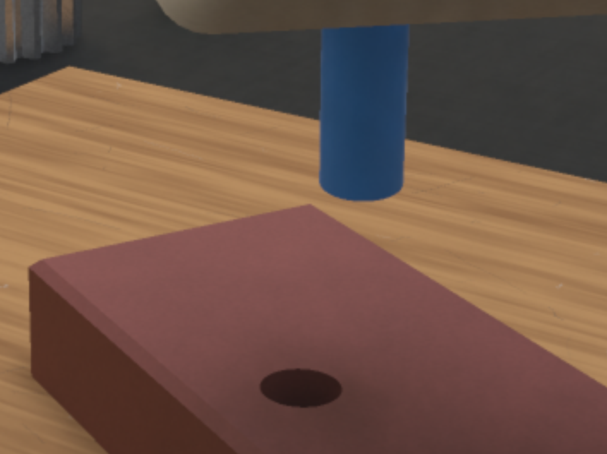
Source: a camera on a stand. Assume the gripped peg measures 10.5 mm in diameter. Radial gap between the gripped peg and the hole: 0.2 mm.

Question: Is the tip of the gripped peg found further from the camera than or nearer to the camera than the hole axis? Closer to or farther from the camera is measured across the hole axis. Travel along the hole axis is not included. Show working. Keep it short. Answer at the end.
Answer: Tip at (361, 182), hole at (300, 387)
Gap along the axis ≈ 30.5 mm
Pushed straight in, it lands at (352, 397)
Its miss has a component of 7.4 px nearer to the camera
Scale that way ≈ 3.56 px/mm
Offset = 7.4 / 3.56 = 2.1 mm
So: nearer
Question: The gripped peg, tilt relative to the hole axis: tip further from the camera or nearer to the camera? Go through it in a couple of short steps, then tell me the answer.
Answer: If it were straight, the gripped peg would be seen about 69° from end-on
It's seen about 63° from end-on
Its top leans 69 - 63 = 6° nearer to the camera, so its tip points further from the camera
So: further
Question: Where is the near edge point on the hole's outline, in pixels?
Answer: (299, 407)
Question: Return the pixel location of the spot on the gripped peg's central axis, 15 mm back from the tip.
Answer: (364, 72)
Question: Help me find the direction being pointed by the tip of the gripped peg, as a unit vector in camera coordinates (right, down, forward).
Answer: [0.03, 0.90, 0.44]
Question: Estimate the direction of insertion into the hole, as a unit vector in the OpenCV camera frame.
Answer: [0.00, 0.94, 0.35]
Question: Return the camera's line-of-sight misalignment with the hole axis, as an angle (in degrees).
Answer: 62
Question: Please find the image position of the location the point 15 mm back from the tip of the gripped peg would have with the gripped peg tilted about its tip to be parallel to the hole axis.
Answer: (365, 68)
